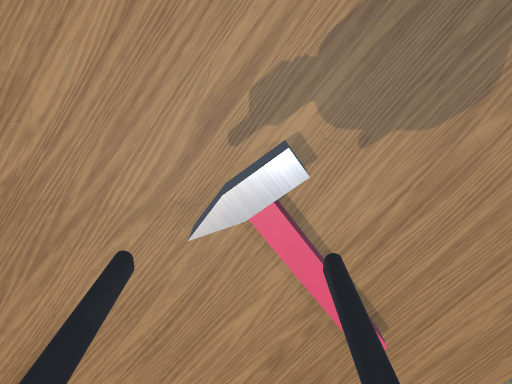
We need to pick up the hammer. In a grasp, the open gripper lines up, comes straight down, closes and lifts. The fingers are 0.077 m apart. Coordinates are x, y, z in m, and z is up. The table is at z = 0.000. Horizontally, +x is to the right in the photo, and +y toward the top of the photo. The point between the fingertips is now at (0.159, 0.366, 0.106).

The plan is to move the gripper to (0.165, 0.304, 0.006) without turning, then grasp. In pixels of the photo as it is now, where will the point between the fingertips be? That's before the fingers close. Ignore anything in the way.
(248, 258)

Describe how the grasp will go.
A finger hits the hammer on the way in.

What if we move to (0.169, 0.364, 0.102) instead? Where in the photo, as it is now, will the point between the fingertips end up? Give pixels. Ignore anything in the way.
(253, 260)

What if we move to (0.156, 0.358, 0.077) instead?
(228, 244)
